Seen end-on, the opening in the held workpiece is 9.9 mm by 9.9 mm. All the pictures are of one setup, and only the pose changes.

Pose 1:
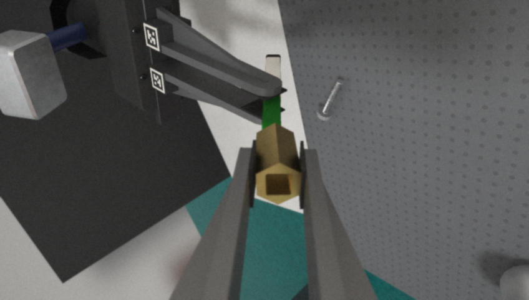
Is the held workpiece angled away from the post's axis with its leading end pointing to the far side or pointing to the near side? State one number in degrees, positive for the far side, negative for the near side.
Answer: 1

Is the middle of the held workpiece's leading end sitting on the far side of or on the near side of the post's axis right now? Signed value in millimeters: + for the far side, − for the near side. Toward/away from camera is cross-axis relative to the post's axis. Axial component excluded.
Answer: -1.2

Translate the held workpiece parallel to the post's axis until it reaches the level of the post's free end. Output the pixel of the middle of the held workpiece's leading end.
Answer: (274, 129)

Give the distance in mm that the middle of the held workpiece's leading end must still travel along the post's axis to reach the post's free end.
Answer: 11.6 mm

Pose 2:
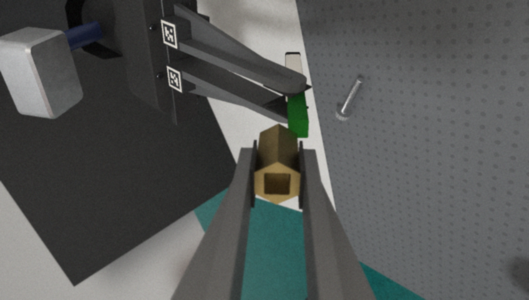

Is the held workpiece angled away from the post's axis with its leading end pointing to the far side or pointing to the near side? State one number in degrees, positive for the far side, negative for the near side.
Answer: 2

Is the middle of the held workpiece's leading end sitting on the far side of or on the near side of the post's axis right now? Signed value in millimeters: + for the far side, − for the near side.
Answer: 3.5

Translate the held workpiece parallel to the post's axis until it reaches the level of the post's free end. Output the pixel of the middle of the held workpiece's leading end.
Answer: (278, 136)

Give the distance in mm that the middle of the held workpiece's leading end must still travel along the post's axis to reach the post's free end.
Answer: 5.4 mm

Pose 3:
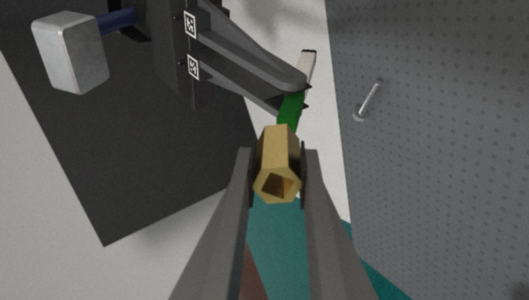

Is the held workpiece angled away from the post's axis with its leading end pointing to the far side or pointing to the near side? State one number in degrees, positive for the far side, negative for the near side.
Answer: 3

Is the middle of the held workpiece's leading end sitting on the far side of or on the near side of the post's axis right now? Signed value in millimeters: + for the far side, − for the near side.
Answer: 0.9

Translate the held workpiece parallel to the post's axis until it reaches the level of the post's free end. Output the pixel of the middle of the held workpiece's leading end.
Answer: (282, 127)

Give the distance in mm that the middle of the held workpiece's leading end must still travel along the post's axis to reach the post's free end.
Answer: 12.3 mm

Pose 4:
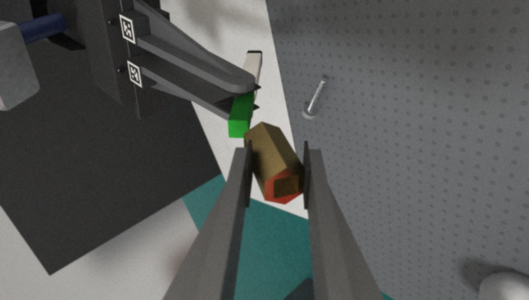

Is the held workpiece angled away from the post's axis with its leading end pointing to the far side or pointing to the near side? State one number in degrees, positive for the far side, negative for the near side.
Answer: -1

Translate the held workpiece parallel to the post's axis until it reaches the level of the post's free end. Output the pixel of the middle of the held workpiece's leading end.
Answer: (262, 130)

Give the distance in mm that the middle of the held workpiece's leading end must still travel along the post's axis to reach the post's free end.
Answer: 7.8 mm

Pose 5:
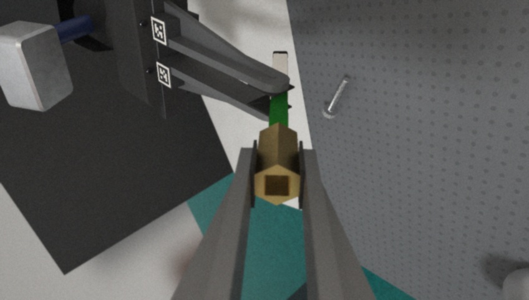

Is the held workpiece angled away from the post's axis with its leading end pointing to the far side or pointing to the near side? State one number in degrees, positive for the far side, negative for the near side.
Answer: 0

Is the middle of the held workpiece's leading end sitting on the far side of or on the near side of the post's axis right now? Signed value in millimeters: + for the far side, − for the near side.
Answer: 0.0

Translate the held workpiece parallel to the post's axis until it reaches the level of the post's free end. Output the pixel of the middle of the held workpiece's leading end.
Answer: (278, 128)

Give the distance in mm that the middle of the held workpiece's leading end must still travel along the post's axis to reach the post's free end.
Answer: 11.6 mm

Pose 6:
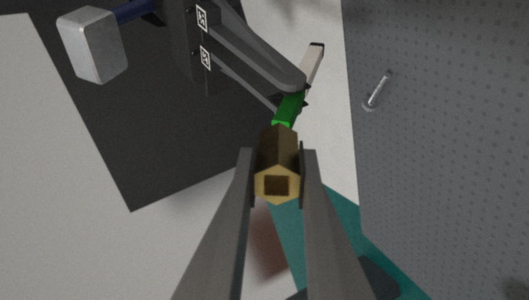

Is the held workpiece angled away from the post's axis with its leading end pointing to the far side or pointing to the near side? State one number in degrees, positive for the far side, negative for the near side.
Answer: 10

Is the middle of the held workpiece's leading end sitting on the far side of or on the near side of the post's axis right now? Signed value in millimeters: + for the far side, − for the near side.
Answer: -9.6

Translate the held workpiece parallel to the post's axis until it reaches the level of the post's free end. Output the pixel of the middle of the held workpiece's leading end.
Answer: (289, 116)

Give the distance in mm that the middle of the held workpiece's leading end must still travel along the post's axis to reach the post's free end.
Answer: 21.4 mm

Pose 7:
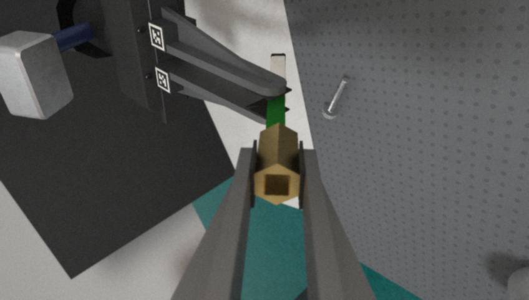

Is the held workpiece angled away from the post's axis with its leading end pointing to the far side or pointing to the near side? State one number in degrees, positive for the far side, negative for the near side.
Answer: 1

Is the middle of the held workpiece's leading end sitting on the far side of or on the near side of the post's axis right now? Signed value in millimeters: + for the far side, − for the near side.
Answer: -1.4

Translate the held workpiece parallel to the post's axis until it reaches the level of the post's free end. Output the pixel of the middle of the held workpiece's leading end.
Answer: (278, 129)

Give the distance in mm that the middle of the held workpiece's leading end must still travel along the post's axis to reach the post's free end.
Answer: 11.1 mm

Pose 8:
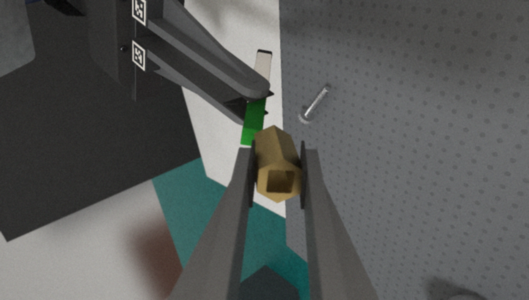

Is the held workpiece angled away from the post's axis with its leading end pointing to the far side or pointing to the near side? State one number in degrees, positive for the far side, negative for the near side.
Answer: 9

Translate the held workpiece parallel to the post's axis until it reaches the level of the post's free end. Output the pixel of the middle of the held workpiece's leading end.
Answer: (271, 139)

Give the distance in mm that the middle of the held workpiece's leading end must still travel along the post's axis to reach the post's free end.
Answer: 3.5 mm
